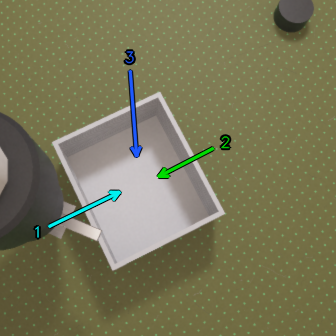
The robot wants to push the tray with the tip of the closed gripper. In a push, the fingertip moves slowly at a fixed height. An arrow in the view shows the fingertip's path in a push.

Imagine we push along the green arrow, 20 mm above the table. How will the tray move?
It slides along with almost no turn.
